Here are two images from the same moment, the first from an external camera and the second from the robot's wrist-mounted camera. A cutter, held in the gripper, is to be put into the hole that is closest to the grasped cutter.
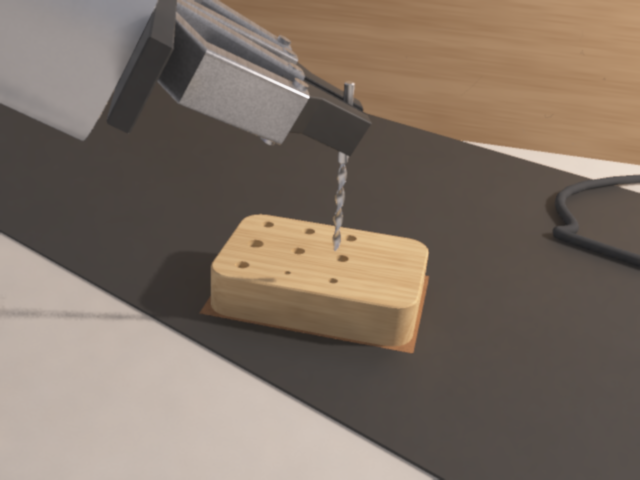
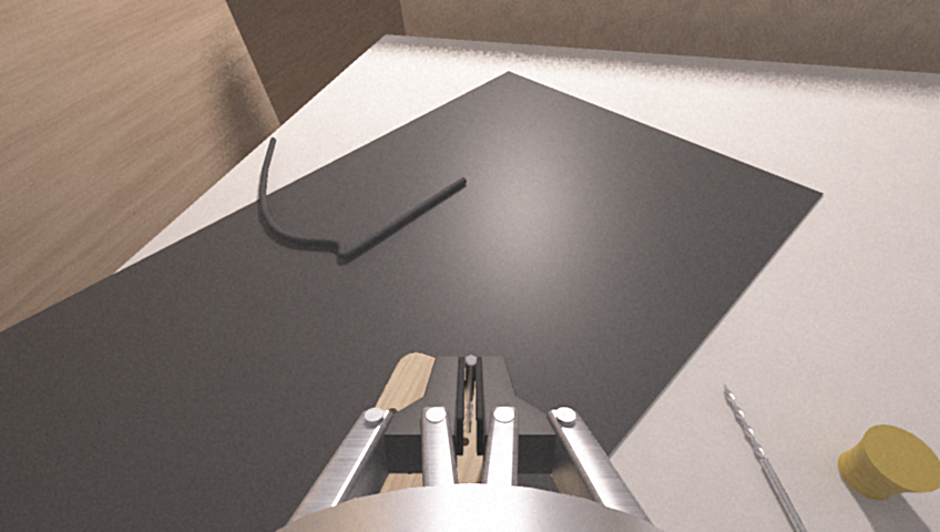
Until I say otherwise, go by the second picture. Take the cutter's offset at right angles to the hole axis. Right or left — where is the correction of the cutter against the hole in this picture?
Left

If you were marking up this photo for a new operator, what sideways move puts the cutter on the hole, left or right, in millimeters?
Left, 1.0 mm
